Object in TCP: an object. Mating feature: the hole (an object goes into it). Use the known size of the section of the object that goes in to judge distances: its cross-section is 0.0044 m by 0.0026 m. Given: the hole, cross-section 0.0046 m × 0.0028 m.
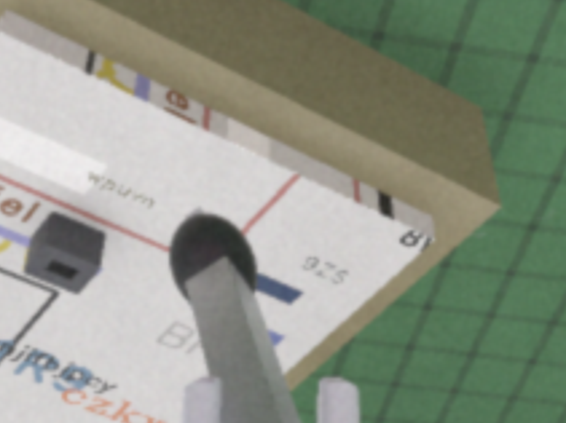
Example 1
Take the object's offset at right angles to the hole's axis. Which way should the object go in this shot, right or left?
It should go left.
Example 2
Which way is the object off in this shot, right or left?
It's off to the right.
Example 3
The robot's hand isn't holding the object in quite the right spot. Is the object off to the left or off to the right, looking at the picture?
It's off to the right.
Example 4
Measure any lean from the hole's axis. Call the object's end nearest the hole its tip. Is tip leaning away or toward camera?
away
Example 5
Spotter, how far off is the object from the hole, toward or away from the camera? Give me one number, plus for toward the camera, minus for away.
+25.9 mm
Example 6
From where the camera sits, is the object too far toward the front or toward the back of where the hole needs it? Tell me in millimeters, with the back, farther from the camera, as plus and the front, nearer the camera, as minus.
-25.9 mm
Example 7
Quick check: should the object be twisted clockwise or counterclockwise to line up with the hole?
counterclockwise
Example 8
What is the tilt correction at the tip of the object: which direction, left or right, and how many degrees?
Right, 8.2°
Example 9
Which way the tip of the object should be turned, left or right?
It should be turned to the right.
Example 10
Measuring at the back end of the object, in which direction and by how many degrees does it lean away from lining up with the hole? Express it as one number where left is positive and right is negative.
-8.2°
